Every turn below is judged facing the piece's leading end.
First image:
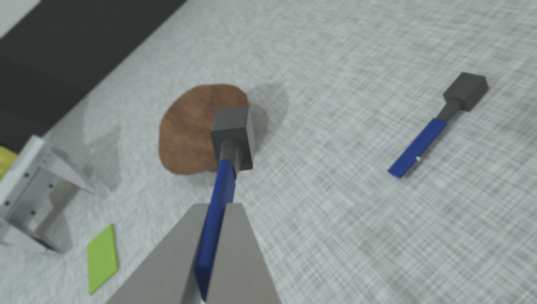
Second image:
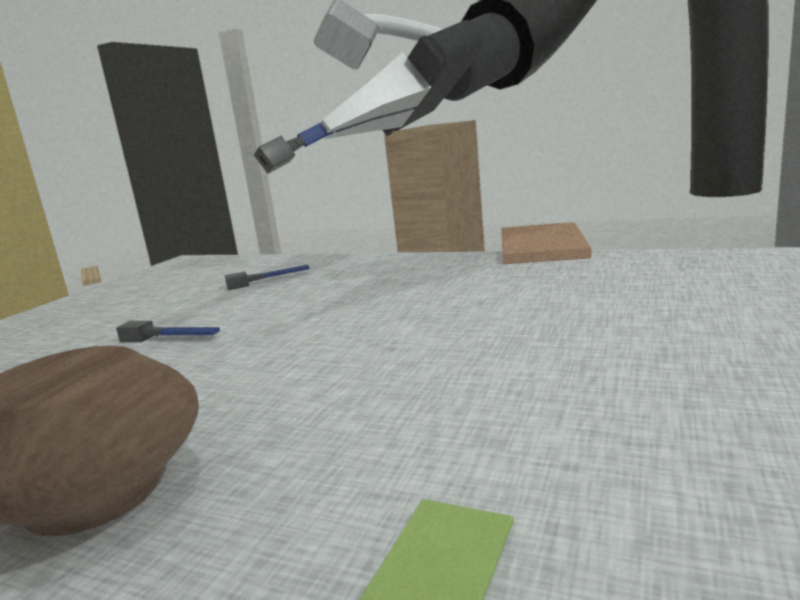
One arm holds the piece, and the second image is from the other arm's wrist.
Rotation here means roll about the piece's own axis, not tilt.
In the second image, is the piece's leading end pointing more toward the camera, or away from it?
Toward

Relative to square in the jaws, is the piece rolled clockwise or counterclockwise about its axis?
Clockwise
